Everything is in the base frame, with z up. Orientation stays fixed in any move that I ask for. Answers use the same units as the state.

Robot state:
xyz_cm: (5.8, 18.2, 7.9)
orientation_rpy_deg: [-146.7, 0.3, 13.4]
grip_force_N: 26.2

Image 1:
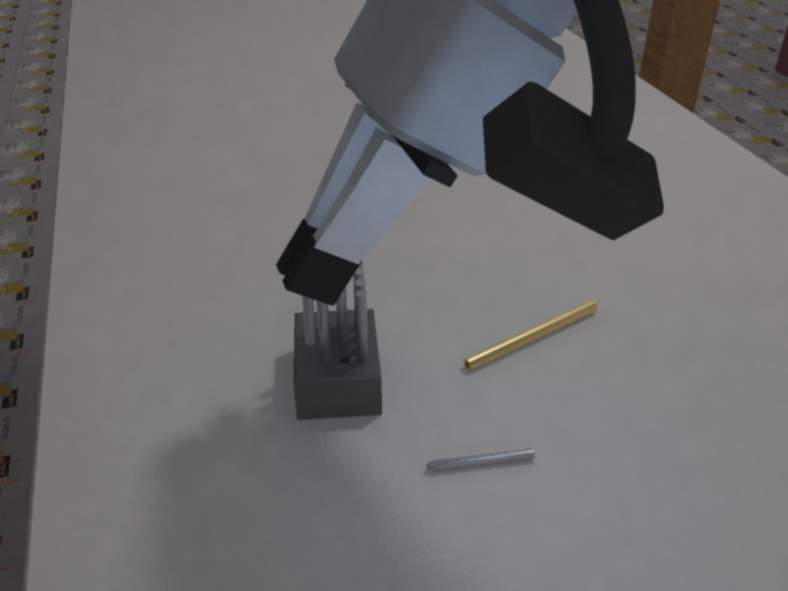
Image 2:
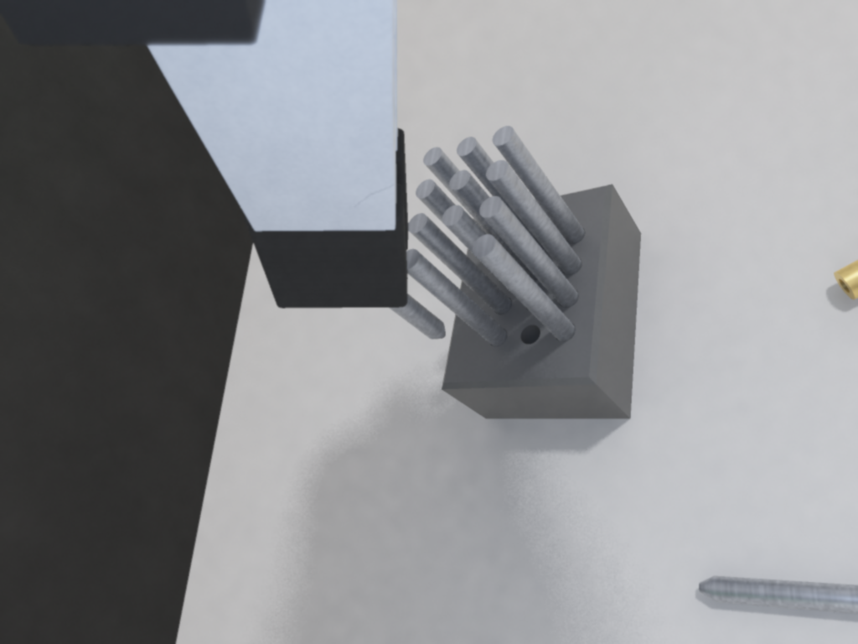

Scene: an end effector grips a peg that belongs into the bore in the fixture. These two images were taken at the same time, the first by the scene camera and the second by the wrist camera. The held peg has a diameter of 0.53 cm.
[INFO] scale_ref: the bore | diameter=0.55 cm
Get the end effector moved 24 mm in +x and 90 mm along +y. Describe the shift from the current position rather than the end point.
(2.4, 9.0, 0.0)
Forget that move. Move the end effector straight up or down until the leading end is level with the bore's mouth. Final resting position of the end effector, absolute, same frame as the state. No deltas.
(5.8, 18.2, 6.3)
